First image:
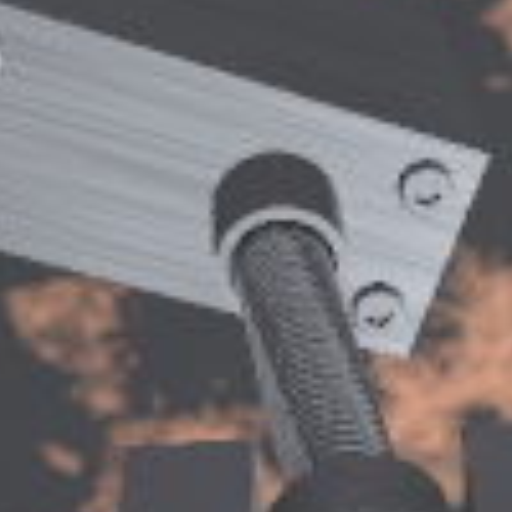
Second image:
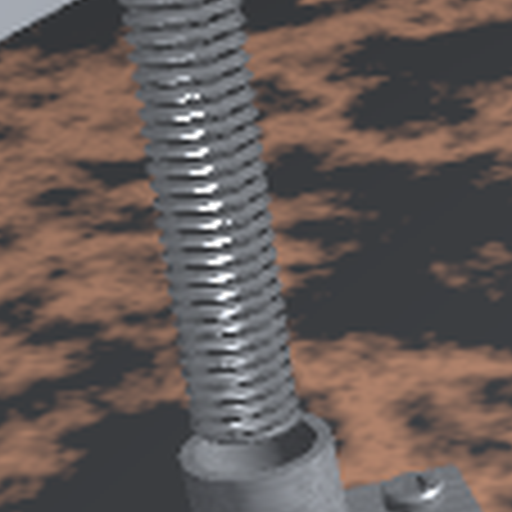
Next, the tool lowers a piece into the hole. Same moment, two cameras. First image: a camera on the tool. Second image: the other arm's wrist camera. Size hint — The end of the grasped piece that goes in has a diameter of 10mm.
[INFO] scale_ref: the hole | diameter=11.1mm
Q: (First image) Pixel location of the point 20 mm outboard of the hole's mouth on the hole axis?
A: [294, 366]
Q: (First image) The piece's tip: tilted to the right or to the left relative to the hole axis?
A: left
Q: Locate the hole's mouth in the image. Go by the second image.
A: [255, 444]
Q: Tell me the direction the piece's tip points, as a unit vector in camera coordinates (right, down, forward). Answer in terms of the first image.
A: [-0.21, -0.53, 0.82]
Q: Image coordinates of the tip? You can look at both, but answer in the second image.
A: [246, 423]
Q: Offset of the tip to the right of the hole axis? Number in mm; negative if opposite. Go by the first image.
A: 0.0
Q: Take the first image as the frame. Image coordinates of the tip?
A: [282, 269]
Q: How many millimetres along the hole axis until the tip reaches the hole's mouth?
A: 2.0 mm
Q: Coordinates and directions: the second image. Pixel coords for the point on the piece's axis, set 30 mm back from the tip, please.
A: [196, 102]
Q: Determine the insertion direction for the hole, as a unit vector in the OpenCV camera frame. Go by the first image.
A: [-0.15, -0.54, 0.83]
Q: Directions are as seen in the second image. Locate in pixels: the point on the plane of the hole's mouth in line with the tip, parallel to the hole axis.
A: [250, 442]
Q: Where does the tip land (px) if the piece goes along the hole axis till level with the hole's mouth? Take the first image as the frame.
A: [281, 261]
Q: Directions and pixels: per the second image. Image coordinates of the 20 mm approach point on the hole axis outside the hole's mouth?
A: [210, 243]
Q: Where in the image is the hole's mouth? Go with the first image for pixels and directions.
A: [282, 268]
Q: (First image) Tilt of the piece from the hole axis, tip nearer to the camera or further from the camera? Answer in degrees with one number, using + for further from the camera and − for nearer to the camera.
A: 0
